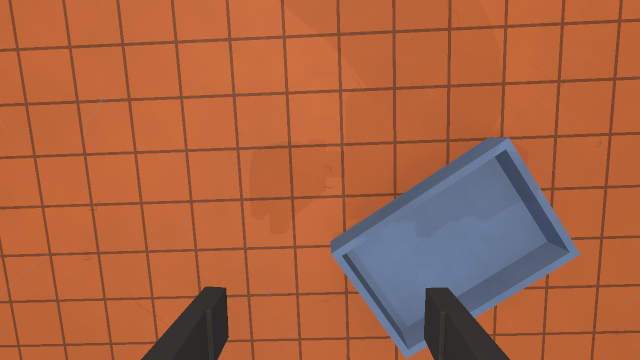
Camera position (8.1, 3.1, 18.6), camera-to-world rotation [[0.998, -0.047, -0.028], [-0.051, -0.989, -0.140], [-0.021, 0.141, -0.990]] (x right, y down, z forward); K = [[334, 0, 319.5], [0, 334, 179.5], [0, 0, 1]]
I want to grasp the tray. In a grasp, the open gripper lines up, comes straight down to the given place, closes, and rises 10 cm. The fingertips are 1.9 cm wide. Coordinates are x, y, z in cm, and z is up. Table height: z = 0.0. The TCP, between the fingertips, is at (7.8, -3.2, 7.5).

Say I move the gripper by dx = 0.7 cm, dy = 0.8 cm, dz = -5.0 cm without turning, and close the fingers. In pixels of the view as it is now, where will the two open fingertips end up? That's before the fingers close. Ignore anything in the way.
(269, 243) and (409, 243)

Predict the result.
The fingers miss it, and close on air.

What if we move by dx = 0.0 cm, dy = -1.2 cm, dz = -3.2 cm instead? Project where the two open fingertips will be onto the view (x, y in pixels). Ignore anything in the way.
(250, 298) and (404, 298)

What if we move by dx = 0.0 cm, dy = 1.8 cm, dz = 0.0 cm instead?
(222, 265) and (423, 265)
